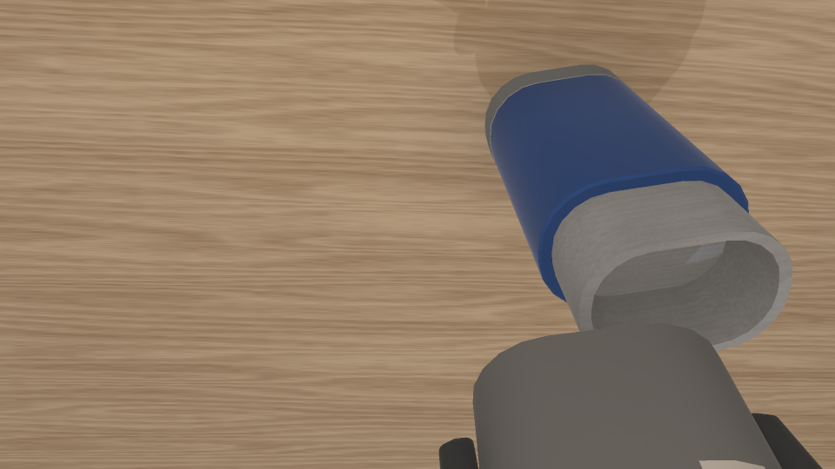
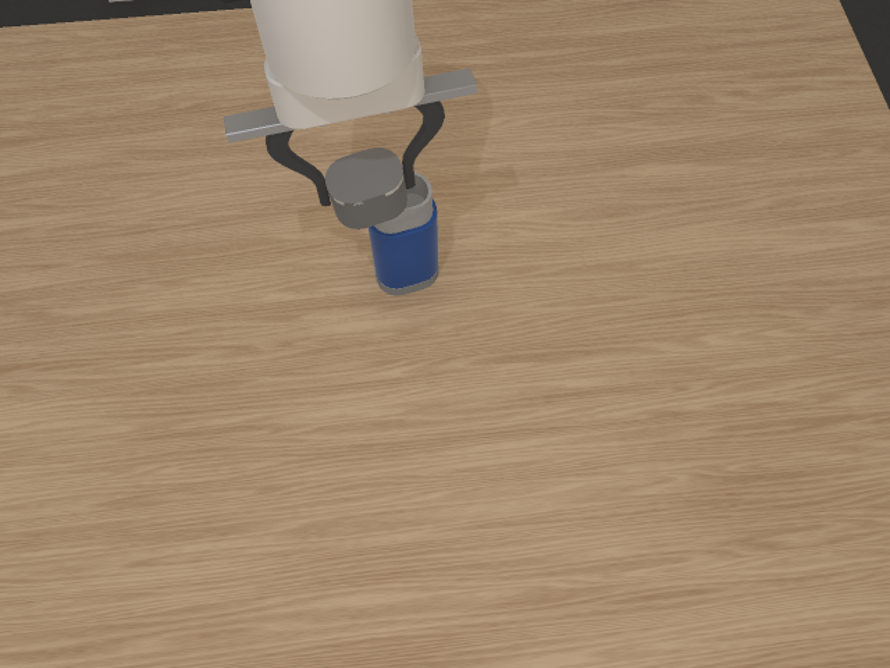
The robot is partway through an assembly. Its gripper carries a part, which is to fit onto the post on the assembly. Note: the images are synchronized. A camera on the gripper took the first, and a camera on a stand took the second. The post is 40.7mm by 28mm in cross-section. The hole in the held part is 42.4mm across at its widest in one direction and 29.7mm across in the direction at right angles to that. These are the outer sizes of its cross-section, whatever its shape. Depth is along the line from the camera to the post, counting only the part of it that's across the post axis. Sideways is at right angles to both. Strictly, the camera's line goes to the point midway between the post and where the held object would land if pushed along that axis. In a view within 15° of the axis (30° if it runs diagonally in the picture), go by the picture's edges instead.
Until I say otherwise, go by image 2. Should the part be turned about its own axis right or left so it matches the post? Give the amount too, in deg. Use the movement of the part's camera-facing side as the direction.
1 deg left
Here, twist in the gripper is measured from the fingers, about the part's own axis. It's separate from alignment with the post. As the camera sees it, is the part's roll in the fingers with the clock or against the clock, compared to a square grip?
against the clock
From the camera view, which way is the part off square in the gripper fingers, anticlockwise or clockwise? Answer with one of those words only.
anticlockwise
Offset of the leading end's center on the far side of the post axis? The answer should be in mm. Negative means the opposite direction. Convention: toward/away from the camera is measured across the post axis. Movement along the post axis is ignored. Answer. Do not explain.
-12.8
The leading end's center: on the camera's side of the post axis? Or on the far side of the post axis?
camera's side
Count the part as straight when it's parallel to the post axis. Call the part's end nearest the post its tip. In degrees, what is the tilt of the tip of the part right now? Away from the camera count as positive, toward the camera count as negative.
+4°
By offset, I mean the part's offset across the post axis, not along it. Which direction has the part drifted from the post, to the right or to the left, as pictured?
It has drifted to the left.
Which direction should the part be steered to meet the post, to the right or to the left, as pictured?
It should be steered to the right.
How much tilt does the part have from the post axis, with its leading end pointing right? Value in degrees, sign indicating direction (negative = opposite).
3
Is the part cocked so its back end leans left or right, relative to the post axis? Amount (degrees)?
3 deg left
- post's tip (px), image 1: (684, 300)
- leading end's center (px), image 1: (594, 392)
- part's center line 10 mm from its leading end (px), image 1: (608, 437)
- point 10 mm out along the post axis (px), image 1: (708, 333)
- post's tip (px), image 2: (399, 192)
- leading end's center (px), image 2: (370, 202)
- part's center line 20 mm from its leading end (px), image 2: (366, 184)
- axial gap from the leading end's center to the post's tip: 11.1 mm
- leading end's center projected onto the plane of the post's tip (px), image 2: (372, 213)
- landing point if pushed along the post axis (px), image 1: (578, 352)
